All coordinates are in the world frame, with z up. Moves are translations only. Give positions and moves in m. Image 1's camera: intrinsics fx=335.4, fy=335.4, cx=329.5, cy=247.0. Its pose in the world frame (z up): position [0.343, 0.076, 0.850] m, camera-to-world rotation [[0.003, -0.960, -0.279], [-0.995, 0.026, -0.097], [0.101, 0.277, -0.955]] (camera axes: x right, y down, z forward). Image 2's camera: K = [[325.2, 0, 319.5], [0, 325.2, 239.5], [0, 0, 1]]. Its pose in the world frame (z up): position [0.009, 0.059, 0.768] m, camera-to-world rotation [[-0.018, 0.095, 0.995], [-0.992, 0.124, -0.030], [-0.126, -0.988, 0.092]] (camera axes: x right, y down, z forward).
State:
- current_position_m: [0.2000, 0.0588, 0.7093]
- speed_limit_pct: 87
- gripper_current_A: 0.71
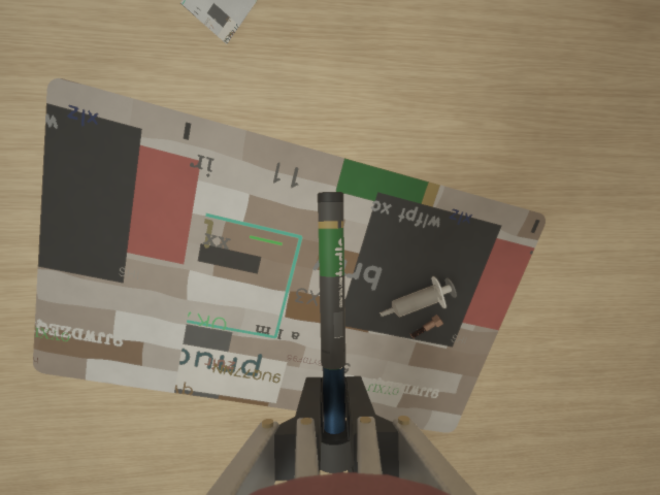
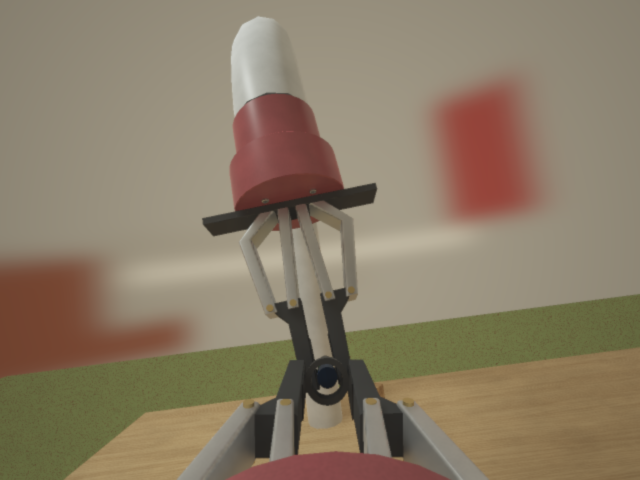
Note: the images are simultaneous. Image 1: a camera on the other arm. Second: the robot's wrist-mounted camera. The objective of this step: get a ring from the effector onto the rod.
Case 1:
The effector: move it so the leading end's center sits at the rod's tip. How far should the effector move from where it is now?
[0.0017, -0.0004, -0.0005]

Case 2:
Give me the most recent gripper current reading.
0.71 A

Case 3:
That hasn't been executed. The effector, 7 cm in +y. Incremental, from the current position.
[0.0000, 0.0700, 0.0000]
